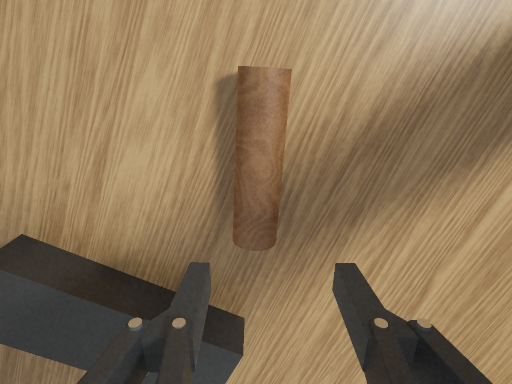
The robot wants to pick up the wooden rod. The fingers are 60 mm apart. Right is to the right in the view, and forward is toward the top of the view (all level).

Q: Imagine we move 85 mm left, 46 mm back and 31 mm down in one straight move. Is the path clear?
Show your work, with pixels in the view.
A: Path of the gripper's tip: (272, 276) to (134, 308)
Height above the table: 100 mm to 69 mm
Nothing is in the way.
Answer: Yes
